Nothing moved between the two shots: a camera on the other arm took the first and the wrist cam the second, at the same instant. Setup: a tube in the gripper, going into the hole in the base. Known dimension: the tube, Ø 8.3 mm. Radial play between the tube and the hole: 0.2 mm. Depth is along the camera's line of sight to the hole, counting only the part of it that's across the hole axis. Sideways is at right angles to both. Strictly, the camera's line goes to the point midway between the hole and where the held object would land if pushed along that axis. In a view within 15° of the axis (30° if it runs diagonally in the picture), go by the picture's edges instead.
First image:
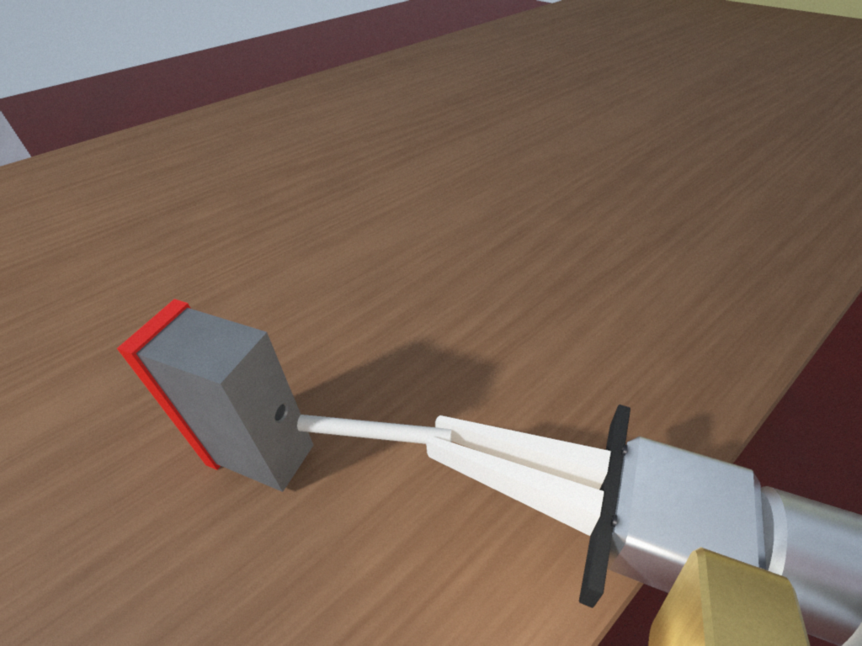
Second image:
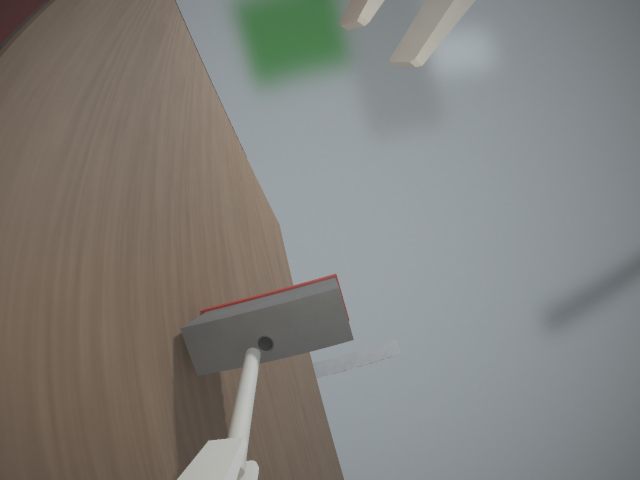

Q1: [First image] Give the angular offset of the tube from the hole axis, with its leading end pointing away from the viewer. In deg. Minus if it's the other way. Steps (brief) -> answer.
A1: If it were straight, the tube would be seen about 62° from end-on
It's seen about 68° from end-on
Its tail end leans 68 - 62 = 6° away from the viewer, so its leading end points toward the viewer
=> -6
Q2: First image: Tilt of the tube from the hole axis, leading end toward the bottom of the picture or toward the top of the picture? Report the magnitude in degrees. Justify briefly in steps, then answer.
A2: Leading end at (300, 422)
50 mm back along its center line: (395, 432)
If it were straight, that would be at (387, 454)
The difference has a component of 24.0 px toward the top of the picture
At about 2.1 px/mm, that's 24.0 / 2.1 = 11.4 mm
Its tail end leans asin(11.4 / 50) = 13° that way, so its leading end points toward the bottom of the picture
=> Down, 13°
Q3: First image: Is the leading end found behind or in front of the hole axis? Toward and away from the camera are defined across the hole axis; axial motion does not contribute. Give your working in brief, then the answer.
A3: The first image: leading end at (300, 422), hole at (281, 413)
The second image: leading end at (253, 353), hole at (264, 344)
Let g be the gap along the axis, d the offset away from the first image's camera, and s the offset downward in the first image
s ≈ 1.3 mm
In the first image it looks 10.7 mm out along the axis: 0.86 g + 0.51 d = 10.7
In the second image it looks 7.8 mm out along the axis: 0.36 g + 0.87 d - 0.33 s = 7.8
Solving: g = 9.1 mm, d = 5.7 mm
=> Behind
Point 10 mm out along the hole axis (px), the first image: (298, 419)
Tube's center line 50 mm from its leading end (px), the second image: (241, 418)
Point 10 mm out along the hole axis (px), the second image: (261, 350)
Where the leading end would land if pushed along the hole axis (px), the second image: (256, 348)
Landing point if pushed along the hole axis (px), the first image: (285, 417)
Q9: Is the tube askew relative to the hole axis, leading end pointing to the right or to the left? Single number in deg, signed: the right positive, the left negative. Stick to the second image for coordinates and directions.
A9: -11
